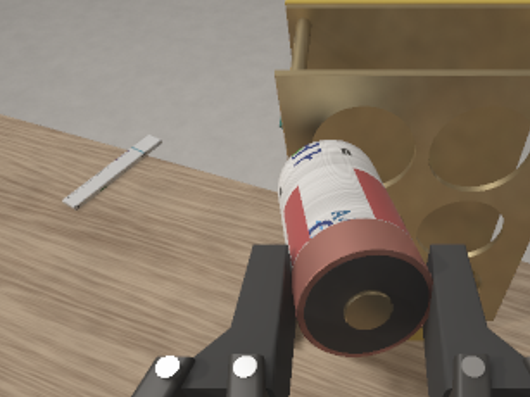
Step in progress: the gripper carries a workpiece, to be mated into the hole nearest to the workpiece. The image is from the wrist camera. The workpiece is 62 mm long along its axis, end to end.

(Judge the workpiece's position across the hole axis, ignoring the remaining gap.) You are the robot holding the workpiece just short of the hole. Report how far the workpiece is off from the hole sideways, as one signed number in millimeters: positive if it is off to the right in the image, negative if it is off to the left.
-11 mm
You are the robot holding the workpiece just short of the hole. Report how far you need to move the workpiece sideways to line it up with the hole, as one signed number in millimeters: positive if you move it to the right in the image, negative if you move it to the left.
+11 mm
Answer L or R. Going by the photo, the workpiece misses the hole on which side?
L
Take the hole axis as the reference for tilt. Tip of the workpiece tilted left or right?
Left
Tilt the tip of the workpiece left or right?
Right
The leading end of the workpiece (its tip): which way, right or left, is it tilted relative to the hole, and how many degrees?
Left, 10.8°
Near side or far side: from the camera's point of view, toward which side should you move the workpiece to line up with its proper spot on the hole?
Near side
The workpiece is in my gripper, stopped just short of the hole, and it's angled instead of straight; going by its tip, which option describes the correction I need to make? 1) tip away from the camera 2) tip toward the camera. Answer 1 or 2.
2
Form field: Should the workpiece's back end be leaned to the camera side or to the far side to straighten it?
The back end should be leaned 16.5° to the far side.
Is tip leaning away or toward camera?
away
